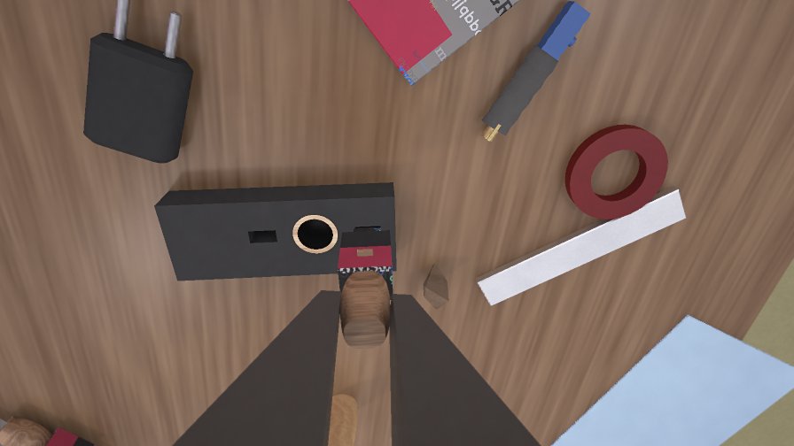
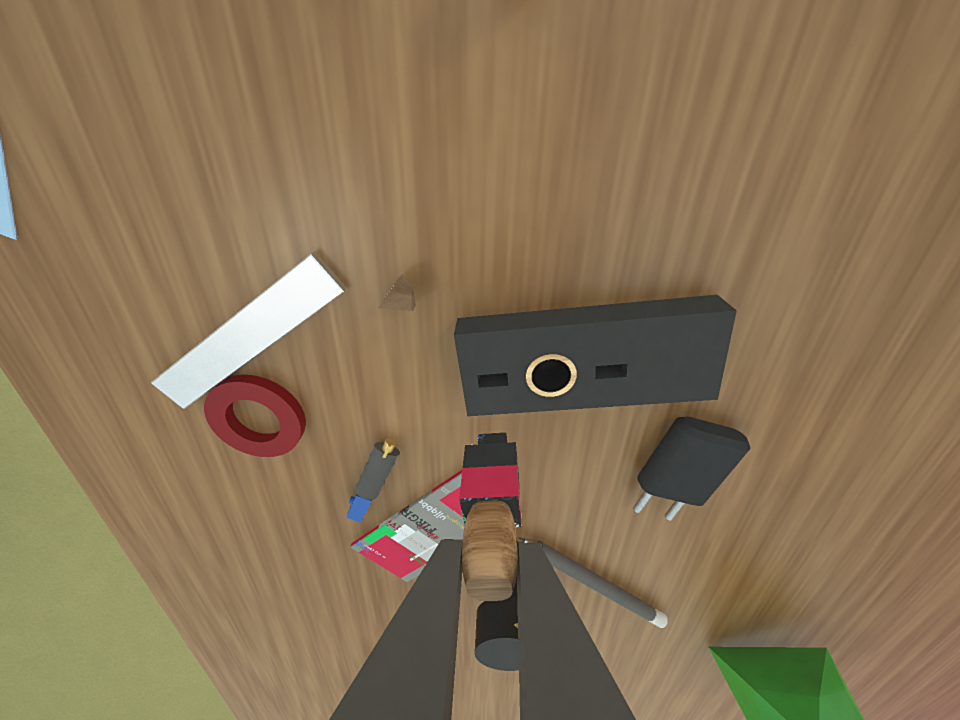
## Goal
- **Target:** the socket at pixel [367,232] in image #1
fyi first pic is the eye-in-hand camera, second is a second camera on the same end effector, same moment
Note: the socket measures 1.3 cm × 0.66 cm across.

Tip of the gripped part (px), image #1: x=367, y=232
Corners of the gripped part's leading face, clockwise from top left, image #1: x=354, y=228, x=379, y=227, x=380, y=236, x=355, y=237
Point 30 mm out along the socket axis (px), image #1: x=366, y=267
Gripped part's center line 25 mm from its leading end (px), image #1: x=366, y=265
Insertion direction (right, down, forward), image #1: [-0.06, -0.47, 0.88]
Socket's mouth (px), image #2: x=492, y=380
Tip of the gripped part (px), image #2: x=492, y=437
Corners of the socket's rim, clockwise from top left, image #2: x=477, y=375, x=507, y=372, x=508, y=385, x=478, y=387
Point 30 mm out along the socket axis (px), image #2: x=491, y=424
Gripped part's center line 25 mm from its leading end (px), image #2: x=491, y=485
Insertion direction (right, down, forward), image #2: [0.05, -0.51, 0.86]
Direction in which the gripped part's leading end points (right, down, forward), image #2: [0.04, -0.51, 0.86]
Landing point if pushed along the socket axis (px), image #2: x=493, y=404
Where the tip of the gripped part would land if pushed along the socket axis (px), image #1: x=367, y=208

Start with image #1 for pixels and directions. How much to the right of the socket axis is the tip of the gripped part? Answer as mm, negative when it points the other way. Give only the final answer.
0.0

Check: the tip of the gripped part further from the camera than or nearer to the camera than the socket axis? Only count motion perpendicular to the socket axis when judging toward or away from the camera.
Nearer

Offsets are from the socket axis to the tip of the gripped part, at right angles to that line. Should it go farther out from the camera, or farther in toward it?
Farther out from the camera, 12.8 mm.
